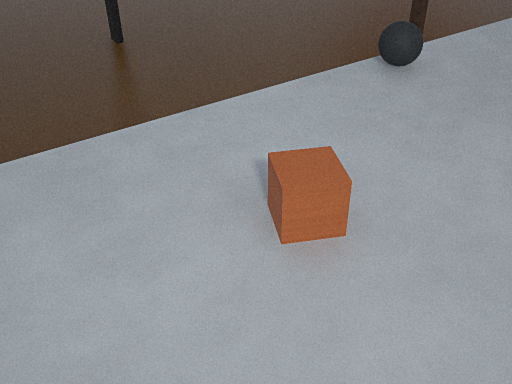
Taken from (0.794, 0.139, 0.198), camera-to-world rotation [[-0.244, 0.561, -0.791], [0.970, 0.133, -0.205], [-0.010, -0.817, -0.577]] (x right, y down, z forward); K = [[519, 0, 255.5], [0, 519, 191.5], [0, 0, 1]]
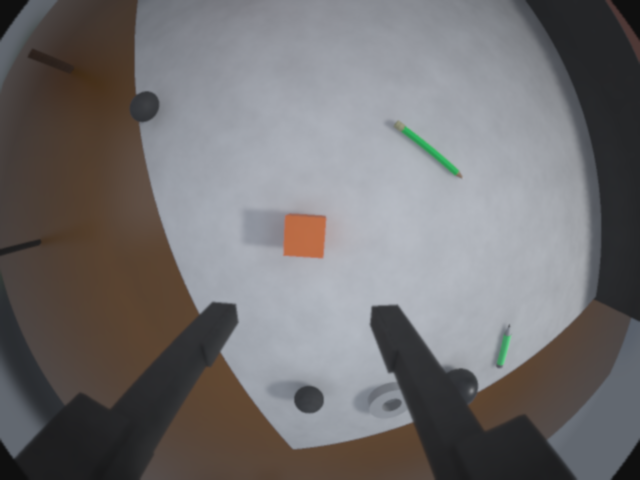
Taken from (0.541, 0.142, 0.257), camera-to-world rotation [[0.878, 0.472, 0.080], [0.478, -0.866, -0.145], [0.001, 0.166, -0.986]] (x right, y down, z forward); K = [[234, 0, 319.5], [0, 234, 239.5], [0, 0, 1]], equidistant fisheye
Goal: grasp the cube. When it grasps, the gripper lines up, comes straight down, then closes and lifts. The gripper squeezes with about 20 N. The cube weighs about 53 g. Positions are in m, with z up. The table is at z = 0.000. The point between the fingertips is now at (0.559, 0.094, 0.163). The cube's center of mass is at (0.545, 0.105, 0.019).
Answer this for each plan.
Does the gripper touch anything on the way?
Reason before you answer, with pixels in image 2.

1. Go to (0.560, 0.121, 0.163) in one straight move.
Path of the gripper's tip: (302, 316) to (336, 268)
Height above the table: 0.163 m to 0.163 m
Nothing is in the way.
Answer: No
